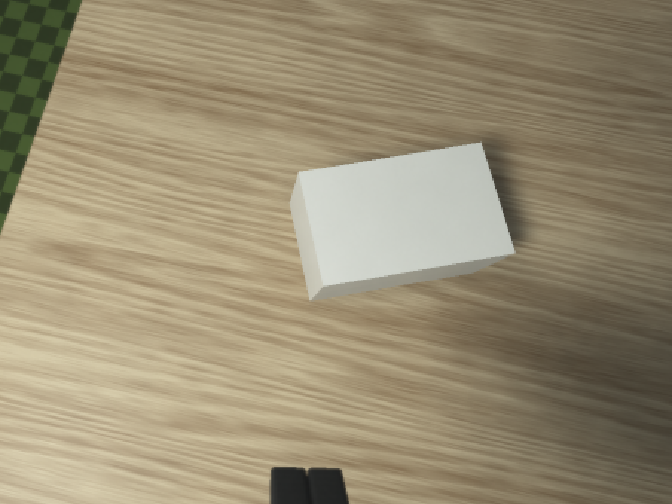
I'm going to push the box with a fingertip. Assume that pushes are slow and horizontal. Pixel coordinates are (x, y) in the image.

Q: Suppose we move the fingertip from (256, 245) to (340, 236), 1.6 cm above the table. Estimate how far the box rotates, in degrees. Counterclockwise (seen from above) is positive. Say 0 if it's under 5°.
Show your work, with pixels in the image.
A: In the image, it goes mostly right.
The center of mass is at (391, 225). Projected to the push's height, it's at (386, 230).
The push's line passes through the center of mass.
Pushing right, through the center of mass, slides it with almost no turn.
Answer: 0
